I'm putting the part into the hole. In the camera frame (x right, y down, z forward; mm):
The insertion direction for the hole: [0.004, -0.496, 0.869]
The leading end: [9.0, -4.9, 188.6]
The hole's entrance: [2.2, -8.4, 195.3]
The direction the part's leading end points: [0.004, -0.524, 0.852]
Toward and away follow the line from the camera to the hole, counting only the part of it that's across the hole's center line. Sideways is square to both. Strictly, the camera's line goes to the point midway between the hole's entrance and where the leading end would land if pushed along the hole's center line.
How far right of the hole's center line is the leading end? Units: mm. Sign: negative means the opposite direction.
6.8

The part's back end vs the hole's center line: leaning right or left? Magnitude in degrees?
0.1° left

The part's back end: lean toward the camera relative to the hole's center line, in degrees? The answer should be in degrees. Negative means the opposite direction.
-1.9
